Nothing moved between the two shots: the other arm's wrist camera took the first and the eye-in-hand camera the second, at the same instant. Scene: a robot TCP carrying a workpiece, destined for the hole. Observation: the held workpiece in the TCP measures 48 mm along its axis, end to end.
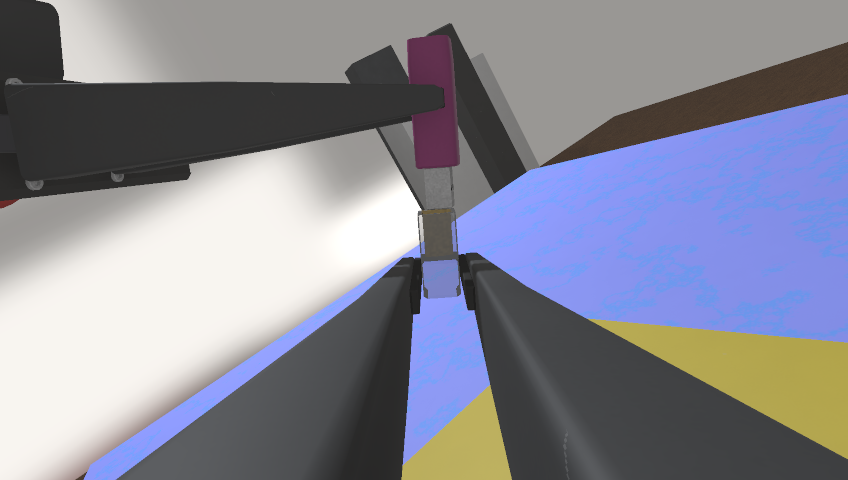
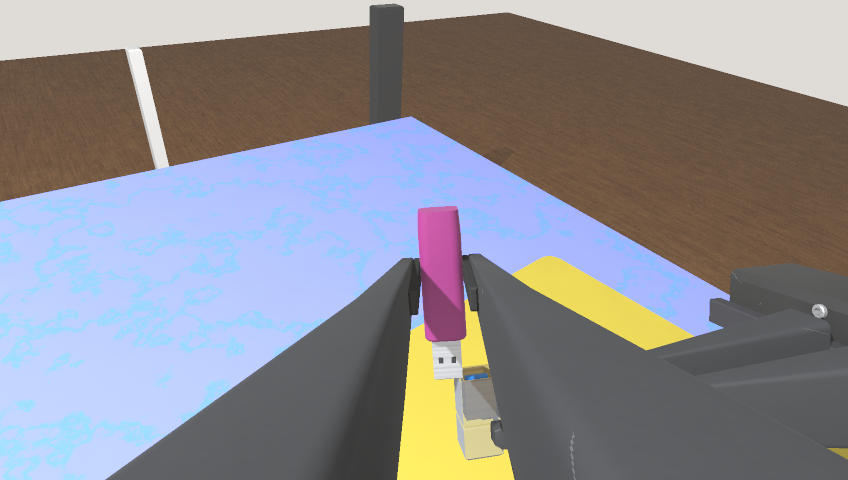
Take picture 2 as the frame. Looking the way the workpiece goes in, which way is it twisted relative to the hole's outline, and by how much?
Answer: Clockwise, 9.7°
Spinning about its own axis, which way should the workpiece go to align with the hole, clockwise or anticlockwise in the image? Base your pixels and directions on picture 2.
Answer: It should go anticlockwise.
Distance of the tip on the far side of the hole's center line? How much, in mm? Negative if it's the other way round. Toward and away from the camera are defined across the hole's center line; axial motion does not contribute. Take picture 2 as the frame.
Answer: 0
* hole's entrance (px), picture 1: (436, 211)
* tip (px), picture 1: (441, 207)
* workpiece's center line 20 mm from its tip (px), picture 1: (436, 139)
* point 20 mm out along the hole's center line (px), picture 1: (430, 139)
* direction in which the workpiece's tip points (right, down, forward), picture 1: [0.08, 0.98, 0.17]
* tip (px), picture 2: (448, 373)
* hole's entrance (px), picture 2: (476, 373)
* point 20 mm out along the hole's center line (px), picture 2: (472, 305)
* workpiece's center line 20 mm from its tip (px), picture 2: (443, 306)
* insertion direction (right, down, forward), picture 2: [0.07, 0.98, 0.17]
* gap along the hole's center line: 0 mm
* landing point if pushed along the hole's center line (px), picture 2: (448, 374)
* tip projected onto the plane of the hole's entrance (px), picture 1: (441, 208)
